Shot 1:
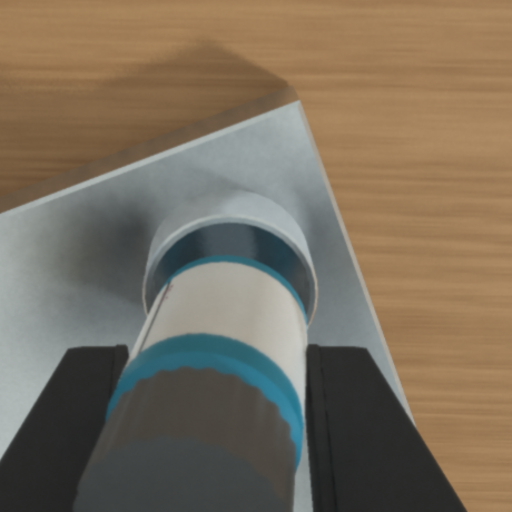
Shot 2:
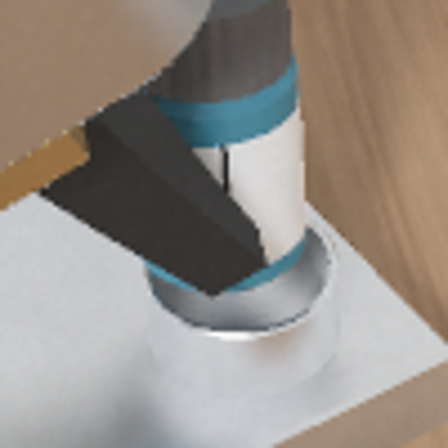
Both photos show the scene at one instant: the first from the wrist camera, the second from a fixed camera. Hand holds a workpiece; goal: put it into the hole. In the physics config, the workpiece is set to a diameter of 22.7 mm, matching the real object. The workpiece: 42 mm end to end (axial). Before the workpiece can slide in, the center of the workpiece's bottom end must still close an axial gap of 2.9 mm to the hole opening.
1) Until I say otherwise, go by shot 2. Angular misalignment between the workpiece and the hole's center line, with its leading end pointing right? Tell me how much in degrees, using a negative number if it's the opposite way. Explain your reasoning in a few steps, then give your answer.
Leading end at [223, 251]
30 mm back along its center line: [209, 61]
If it were straight, that would be at [215, 78]
The difference has a component of 5.3 px left
At about 7.77 px/mm, that's 5.3 / 7.77 = 0.7 mm
Its tail end leans asin(0.7 / 30) = 1° that way, so its leading end points right
Answer: 1

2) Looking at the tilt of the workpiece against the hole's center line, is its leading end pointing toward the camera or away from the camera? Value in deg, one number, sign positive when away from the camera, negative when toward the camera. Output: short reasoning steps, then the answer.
If it were straight, the workpiece would be seen about 47° from end-on
It's seen about 54° from end-on
Its tail end leans 54 - 47 = 7° away from the camera, so its leading end points toward the camera
Answer: -7

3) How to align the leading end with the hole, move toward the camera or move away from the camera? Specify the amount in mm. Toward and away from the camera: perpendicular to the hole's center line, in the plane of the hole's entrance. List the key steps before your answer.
Shot 2: leading end at [223, 251], hole at [241, 265]
Shot 1: leading end at [230, 319], hole at [230, 296]
Let g be the gap along the axis, d the offset away from shot 2's camera, and s the offset to the right in shot 2
s ≈ -2.3 mm
In shot 2 it looks 1.8 mm out along the axis: 0.73 g + 0.69 d = 1.8
In shot 1 it looks -0.1 mm across the axis (right is positive): -0.98 d + 0.2 s = -0.1
Solving: g = 2.8 mm, d = -0.4 mm
Answer: 0.4 mm away
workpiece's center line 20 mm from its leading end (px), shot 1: [212, 396]
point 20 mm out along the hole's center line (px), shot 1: [232, 368]
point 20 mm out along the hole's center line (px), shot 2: [236, 152]
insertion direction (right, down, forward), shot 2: [0.04, 0.84, 0.55]
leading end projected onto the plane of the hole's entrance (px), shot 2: [224, 267]
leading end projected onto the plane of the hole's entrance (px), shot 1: [230, 310]
